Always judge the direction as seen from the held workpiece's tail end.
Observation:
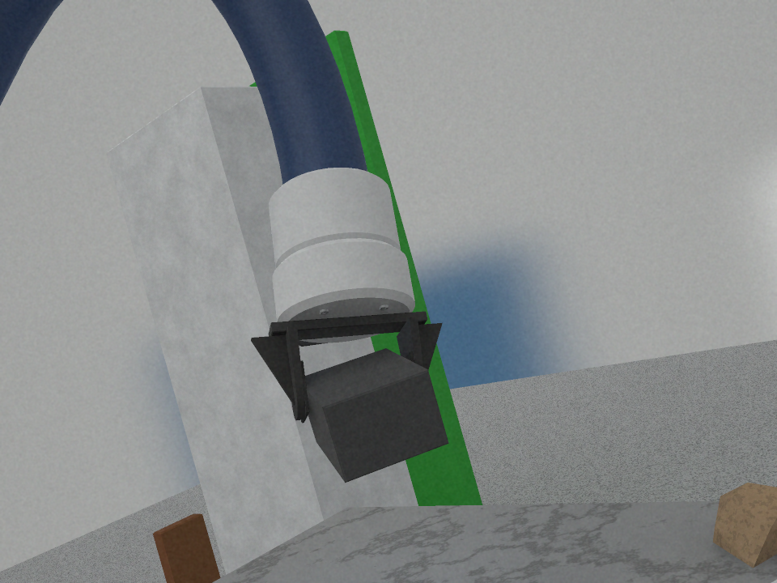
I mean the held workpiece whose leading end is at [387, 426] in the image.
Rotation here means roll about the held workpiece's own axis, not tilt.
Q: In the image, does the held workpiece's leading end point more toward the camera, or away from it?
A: Toward
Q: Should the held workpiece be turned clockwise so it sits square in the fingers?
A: No
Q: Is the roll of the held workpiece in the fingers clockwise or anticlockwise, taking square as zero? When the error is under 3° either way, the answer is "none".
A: Clockwise
